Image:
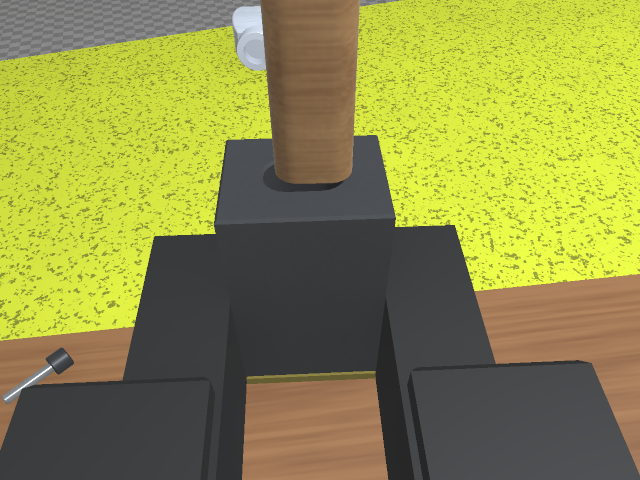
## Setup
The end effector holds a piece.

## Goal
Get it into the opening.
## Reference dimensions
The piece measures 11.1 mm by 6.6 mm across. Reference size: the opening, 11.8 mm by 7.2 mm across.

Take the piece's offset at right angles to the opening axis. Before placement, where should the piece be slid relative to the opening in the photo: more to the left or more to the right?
It should be slid more to the left.
